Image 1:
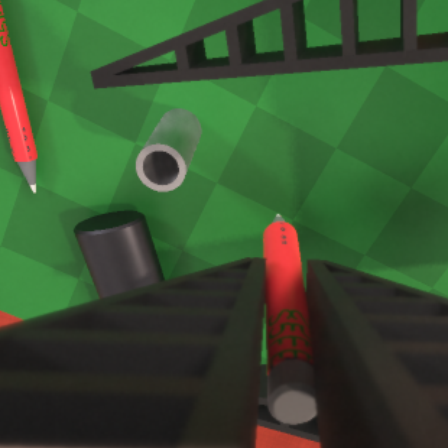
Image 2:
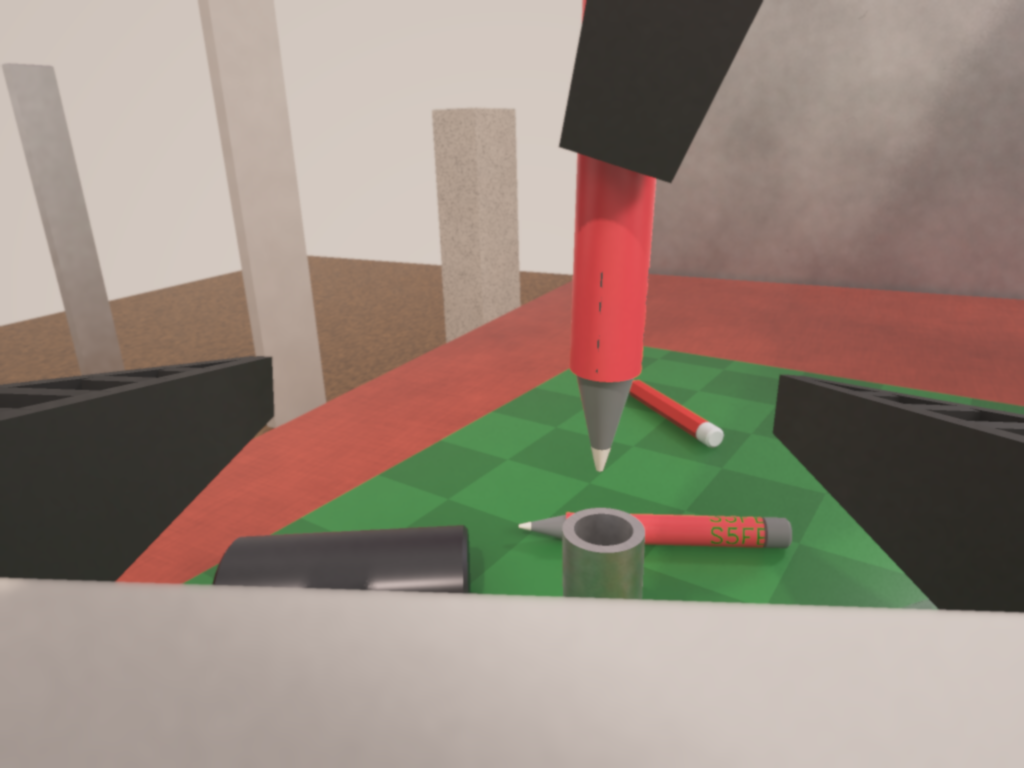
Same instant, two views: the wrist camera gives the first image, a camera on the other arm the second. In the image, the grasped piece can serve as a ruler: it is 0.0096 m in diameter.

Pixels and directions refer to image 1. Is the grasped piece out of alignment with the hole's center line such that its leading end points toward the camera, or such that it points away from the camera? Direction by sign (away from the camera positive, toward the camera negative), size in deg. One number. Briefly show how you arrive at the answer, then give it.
If it were straight, the grasped piece would be seen about 25° from end-on
It's seen about 23° from end-on
Its rear end leans 25 - 23 = 2° toward the camera, so its leading end points away from the camera
Answer: 2

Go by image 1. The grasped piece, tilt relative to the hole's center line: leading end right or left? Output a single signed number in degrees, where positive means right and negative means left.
-2
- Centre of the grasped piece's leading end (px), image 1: (278, 215)
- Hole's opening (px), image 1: (160, 168)
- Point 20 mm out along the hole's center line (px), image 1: (150, 189)
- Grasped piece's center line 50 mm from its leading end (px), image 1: (285, 299)
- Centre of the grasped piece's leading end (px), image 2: (599, 469)
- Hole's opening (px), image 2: (603, 529)
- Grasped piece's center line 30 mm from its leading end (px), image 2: (611, 264)
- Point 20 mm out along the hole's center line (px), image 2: (605, 446)
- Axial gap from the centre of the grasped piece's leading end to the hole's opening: 36.5 mm
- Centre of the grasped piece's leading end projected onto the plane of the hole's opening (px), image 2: (595, 670)
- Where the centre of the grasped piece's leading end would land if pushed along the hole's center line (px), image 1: (279, 172)
